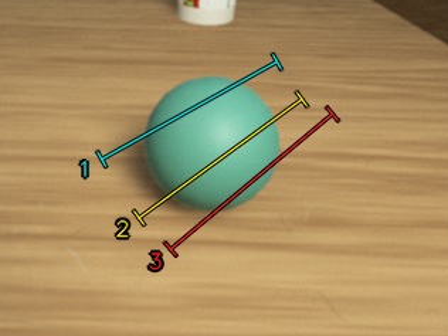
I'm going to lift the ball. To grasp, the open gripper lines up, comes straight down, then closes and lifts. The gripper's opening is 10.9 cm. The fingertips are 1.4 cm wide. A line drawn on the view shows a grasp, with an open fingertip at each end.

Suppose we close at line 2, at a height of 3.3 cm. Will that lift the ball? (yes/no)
yes
